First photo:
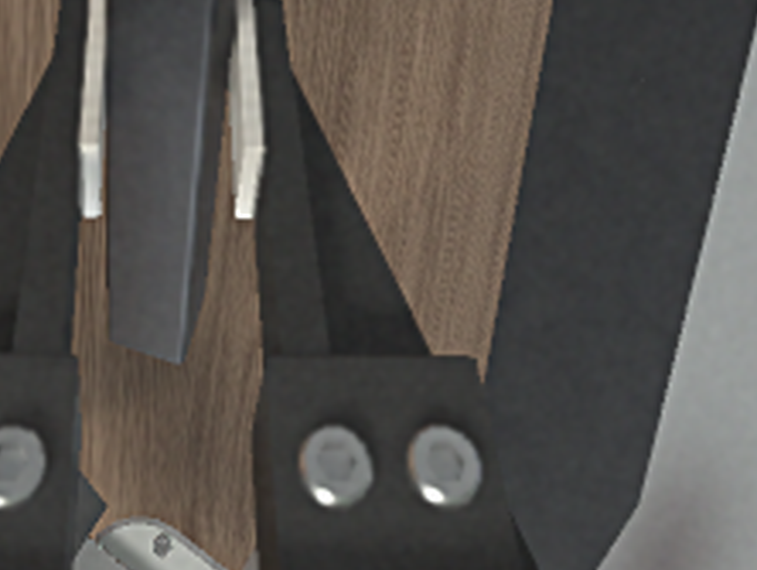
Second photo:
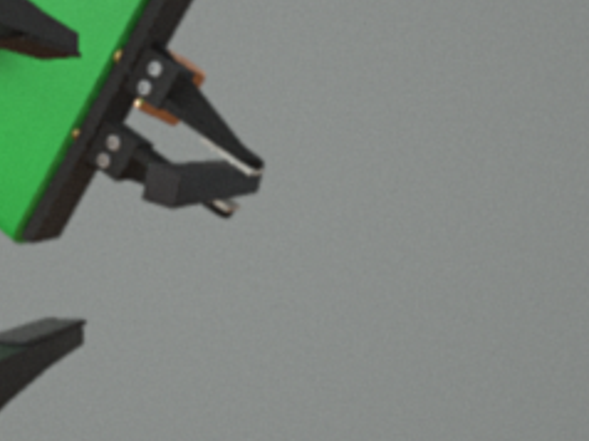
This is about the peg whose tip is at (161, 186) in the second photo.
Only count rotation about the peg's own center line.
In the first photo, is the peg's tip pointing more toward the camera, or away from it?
away
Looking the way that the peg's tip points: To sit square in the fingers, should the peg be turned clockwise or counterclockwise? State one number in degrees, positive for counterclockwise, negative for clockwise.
18
